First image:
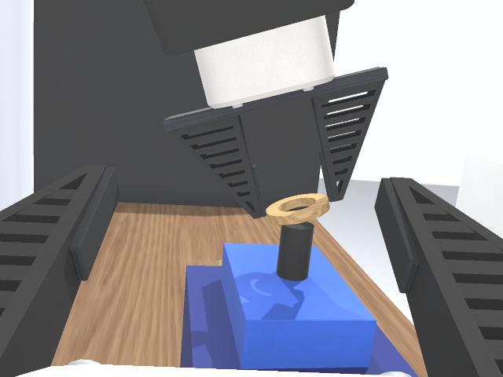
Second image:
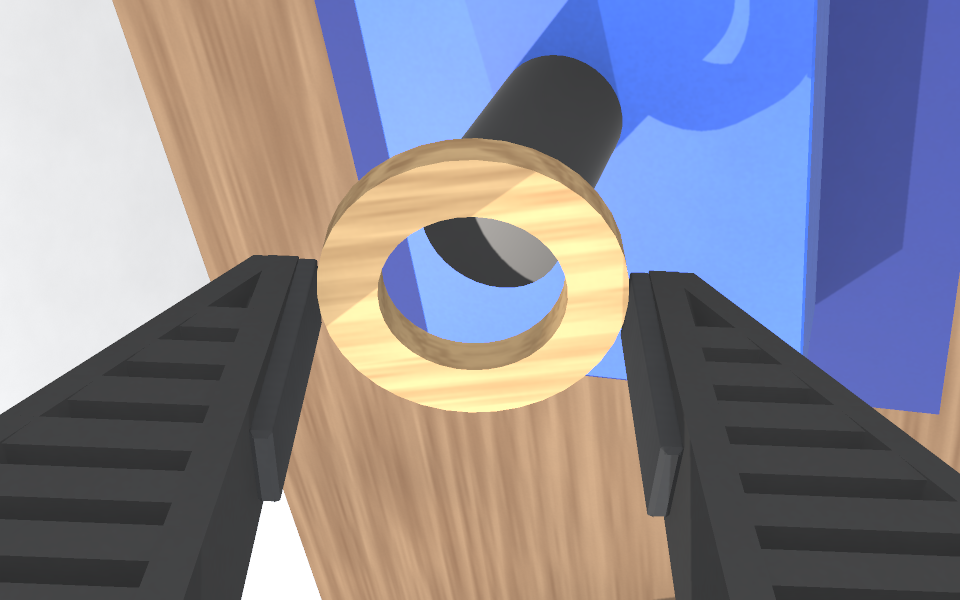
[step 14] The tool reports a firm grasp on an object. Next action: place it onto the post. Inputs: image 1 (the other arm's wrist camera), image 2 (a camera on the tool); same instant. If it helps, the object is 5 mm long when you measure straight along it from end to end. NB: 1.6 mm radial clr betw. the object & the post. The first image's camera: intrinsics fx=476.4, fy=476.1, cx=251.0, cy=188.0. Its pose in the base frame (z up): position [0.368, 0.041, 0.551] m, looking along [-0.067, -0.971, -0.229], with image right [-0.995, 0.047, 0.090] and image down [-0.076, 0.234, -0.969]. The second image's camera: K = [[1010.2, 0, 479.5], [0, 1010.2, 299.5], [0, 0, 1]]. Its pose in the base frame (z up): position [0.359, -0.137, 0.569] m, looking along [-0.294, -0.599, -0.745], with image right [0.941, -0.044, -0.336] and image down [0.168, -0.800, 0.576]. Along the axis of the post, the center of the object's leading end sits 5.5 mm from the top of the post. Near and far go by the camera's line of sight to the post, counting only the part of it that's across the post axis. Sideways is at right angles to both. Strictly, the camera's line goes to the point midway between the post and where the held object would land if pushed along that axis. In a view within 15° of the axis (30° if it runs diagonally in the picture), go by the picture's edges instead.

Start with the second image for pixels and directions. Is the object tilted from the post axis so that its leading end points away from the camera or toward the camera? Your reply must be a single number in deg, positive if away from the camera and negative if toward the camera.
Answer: +9
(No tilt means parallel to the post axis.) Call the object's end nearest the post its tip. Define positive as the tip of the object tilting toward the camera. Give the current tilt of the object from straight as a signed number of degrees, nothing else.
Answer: -9
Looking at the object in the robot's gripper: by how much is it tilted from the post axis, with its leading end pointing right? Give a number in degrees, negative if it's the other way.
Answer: -16
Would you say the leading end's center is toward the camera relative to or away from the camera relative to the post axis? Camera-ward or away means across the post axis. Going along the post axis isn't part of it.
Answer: away
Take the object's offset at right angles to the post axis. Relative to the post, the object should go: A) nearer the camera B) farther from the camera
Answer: A
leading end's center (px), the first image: (298, 212)
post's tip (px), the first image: (297, 224)
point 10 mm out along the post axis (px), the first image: (300, 206)
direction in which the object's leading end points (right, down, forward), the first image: [0.23, 0.94, 0.24]
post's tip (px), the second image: (490, 225)
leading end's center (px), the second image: (473, 271)
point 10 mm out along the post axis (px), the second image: (460, 273)
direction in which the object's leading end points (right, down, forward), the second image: [0.02, -0.60, 0.80]
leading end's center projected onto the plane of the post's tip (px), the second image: (489, 246)
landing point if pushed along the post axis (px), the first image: (297, 222)
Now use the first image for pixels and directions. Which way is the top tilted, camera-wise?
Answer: Toward the camera.
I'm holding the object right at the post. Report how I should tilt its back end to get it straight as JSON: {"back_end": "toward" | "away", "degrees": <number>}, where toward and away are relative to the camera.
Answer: {"back_end": "away", "degrees": 4}
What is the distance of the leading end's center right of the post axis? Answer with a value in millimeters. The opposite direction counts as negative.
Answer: -0.3
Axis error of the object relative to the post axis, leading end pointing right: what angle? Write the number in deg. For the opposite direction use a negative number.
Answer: +18
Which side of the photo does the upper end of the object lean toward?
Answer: The left.
